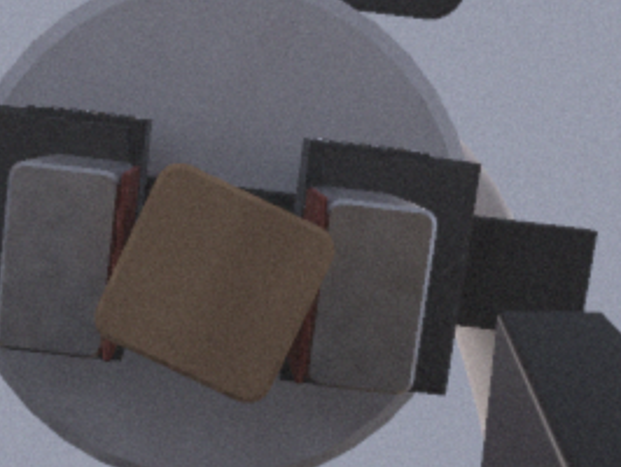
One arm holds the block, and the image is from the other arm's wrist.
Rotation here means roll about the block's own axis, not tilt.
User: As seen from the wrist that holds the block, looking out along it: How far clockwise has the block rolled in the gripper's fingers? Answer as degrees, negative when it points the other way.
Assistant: -19
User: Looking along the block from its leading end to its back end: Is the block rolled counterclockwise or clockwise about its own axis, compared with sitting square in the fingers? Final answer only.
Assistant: clockwise
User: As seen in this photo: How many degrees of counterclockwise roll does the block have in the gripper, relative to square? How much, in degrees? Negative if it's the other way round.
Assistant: -19
